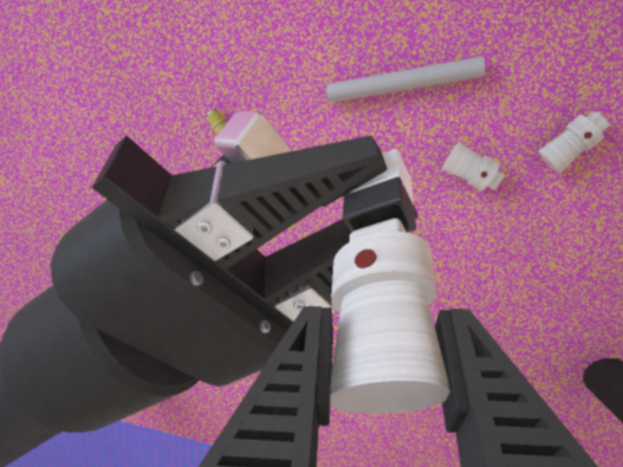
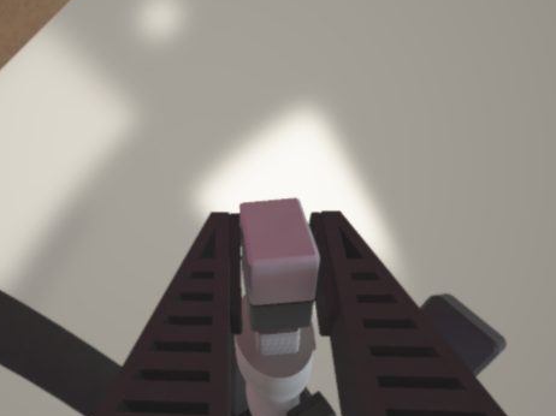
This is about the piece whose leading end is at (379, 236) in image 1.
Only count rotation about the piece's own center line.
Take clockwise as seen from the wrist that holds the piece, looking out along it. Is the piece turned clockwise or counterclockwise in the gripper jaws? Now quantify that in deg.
25° counterclockwise
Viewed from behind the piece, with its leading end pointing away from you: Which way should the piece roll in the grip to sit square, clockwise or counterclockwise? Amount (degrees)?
25° clockwise
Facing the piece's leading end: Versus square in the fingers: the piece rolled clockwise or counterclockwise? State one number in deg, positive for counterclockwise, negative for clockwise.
-25
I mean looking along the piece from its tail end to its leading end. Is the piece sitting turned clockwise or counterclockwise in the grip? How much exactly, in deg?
25° counterclockwise
